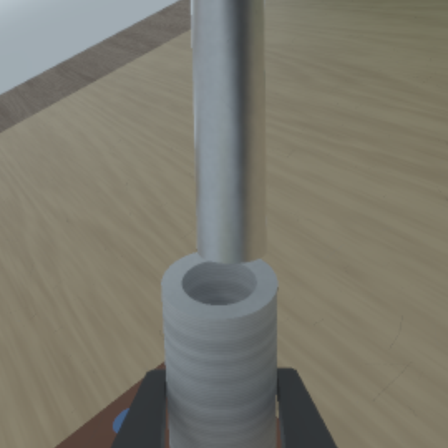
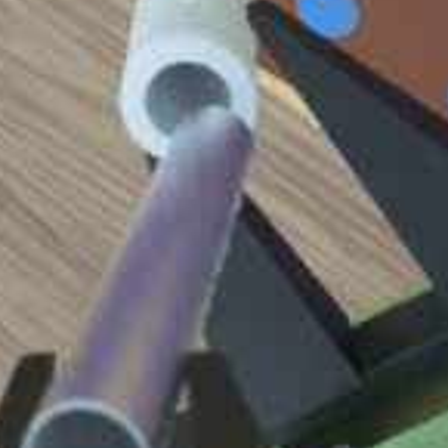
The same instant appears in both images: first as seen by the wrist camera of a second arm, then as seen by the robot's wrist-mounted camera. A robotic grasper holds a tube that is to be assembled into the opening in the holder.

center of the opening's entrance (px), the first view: [219, 281]
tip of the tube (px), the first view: [232, 250]
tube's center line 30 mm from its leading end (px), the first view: [228, 45]
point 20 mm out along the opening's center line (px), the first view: [216, 164]
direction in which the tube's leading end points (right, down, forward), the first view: [0.02, 0.99, 0.14]
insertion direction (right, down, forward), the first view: [0.03, 0.94, 0.34]
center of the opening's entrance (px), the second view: [188, 102]
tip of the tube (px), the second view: [214, 146]
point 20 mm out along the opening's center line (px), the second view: [181, 181]
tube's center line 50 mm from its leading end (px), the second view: [144, 323]
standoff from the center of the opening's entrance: 7.9 mm
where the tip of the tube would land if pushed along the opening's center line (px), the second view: [215, 116]
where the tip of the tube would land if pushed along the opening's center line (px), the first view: [232, 295]
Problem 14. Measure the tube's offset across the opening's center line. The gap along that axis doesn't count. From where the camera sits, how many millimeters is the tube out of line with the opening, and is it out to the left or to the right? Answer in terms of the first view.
2.0 mm, to the right
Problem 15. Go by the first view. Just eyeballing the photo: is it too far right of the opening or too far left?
It's too far right.
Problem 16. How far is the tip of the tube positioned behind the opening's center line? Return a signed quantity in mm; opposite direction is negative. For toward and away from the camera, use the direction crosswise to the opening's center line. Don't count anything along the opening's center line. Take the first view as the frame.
-3.5
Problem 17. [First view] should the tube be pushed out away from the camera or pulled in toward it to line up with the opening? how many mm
pushed out away from the camera, 3.5 mm
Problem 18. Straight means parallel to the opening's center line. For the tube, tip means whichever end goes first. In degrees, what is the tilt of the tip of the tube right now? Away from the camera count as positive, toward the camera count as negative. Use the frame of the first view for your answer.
-12°
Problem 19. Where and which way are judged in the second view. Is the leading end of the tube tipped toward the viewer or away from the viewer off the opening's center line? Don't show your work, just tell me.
away
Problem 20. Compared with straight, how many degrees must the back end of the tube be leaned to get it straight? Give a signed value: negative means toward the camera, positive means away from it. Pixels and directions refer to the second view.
+10°
